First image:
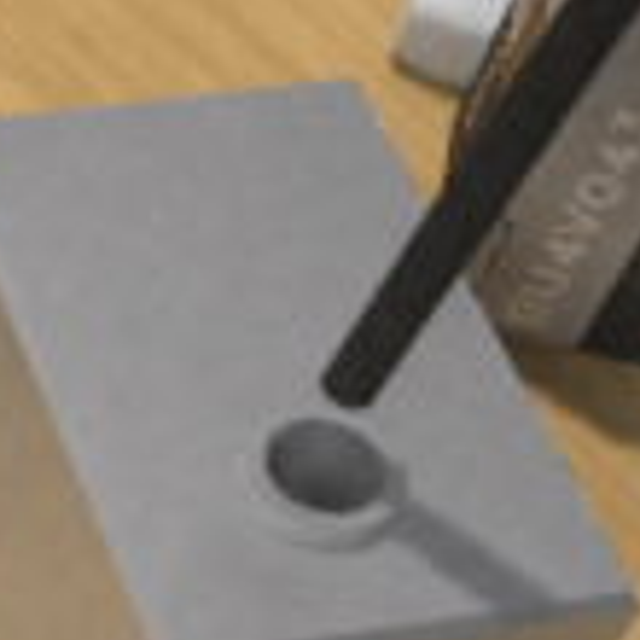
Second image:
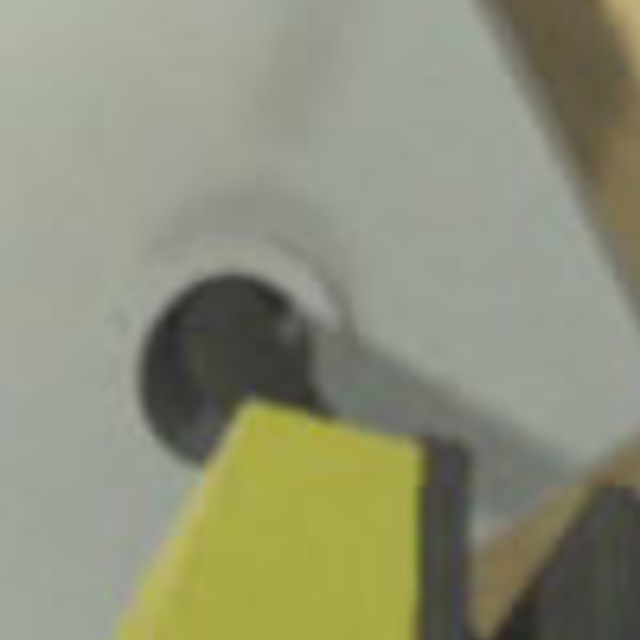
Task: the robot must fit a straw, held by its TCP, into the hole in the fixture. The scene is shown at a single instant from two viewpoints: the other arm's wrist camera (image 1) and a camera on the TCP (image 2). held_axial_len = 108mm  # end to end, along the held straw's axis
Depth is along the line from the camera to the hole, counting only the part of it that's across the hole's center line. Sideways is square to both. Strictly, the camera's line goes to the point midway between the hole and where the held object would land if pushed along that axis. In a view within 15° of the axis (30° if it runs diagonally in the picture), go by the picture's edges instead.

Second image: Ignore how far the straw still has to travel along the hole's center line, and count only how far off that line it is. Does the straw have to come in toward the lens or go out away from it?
out
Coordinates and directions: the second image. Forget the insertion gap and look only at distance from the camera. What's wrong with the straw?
Too close to the camera.
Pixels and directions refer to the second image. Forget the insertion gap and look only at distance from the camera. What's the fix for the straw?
Move it away from the camera.
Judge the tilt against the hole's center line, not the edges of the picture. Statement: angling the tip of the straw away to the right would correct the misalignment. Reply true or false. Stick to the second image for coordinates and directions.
true
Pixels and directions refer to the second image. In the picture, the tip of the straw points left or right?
left
